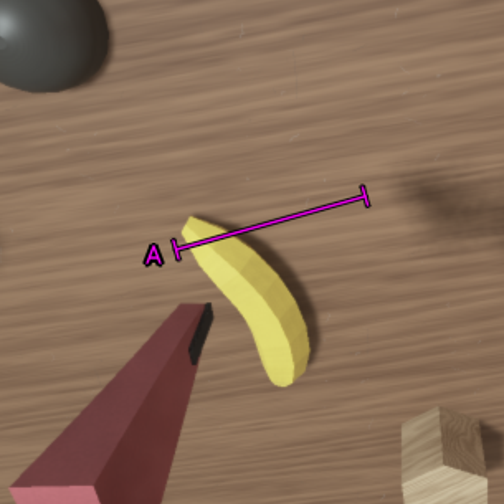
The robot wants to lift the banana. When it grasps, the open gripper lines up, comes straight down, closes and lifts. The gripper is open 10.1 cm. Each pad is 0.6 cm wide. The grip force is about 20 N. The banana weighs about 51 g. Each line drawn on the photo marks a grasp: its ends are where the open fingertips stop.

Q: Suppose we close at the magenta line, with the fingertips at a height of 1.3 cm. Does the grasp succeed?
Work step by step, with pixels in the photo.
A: Open fingertips: [175, 249] and [365, 196]
Way in: clear.
The fingers overlap it by 0.8 cm from their tips.
They meet a corner or a slope.
That's too steep for friction to hold.
Answer: No.
